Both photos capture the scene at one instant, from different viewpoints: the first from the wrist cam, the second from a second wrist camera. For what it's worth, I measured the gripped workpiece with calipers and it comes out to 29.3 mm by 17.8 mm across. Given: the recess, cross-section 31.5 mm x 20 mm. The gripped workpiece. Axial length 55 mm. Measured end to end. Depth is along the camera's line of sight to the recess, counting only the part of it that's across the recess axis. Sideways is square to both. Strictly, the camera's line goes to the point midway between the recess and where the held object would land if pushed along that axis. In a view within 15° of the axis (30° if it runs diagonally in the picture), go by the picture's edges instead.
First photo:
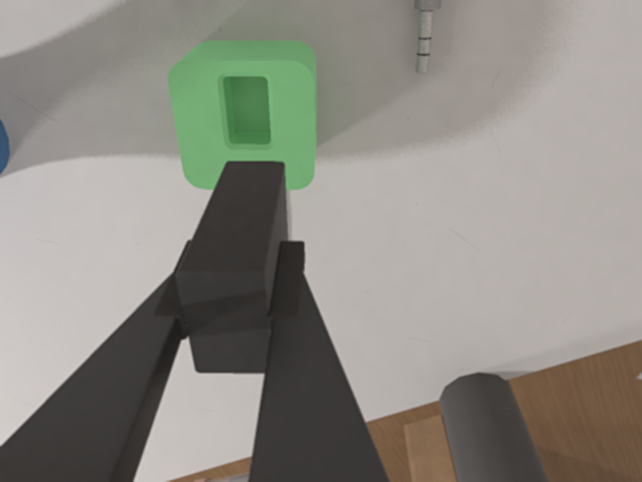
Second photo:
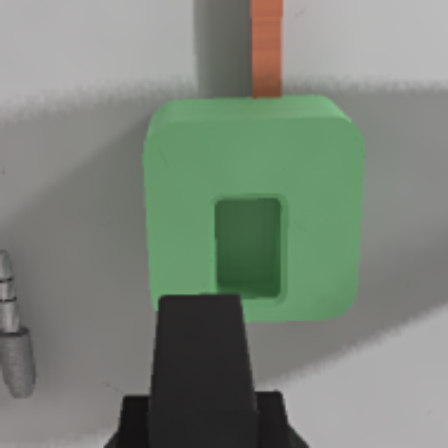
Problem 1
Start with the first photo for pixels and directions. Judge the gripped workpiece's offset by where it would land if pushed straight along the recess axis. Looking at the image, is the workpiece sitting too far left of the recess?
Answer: No

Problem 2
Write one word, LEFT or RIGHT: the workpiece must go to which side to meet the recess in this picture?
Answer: LEFT
